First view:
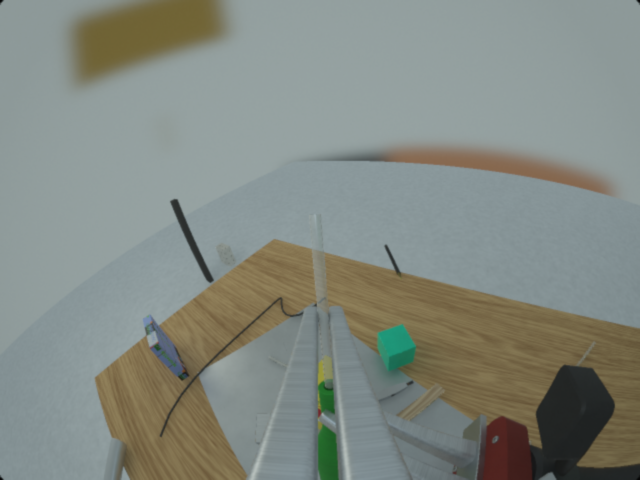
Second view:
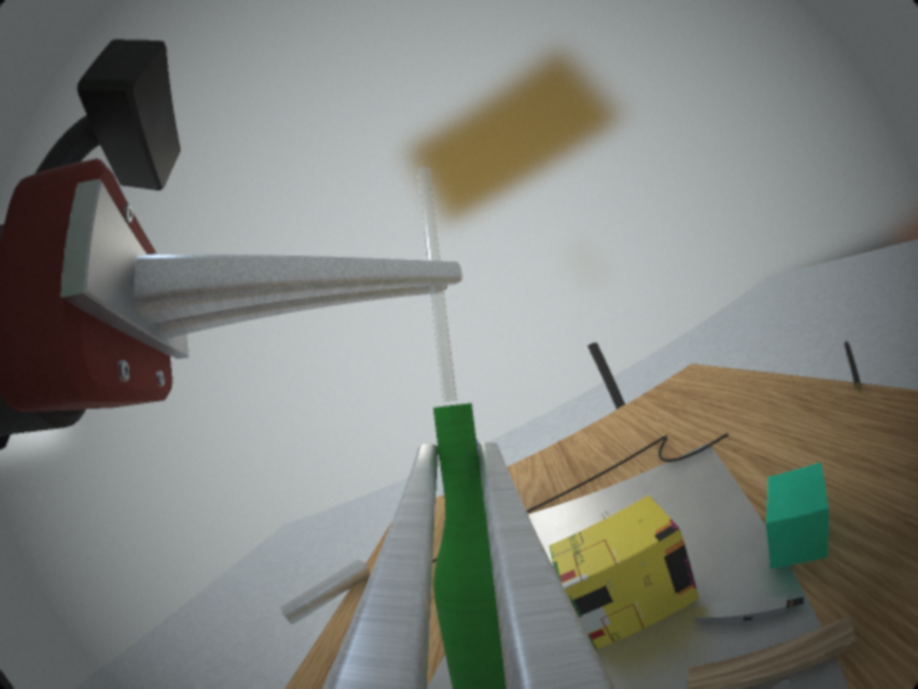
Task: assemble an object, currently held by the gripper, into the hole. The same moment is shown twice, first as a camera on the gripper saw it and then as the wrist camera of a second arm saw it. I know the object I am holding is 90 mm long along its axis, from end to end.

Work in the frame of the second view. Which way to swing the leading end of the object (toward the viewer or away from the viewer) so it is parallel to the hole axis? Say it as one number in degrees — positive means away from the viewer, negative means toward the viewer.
0
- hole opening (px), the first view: [329, 386]
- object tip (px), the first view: [329, 385]
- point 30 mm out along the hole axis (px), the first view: [325, 342]
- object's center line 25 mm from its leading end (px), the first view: [326, 349]
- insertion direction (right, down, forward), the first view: [0.09, 0.98, 0.17]
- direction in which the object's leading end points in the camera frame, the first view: [0.08, 0.98, 0.18]
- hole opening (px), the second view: [452, 405]
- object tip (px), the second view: [450, 401]
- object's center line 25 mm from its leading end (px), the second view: [441, 327]
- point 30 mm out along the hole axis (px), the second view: [441, 317]
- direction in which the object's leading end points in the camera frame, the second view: [0.12, 0.98, -0.15]
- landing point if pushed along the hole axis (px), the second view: [450, 405]
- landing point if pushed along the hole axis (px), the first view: [329, 387]
